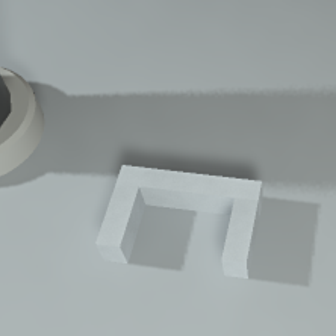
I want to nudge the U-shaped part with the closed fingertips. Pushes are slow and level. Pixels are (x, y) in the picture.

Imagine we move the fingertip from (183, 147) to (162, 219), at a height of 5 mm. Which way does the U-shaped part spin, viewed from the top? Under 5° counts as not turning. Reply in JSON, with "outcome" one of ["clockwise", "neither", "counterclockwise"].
{"outcome": "counterclockwise"}
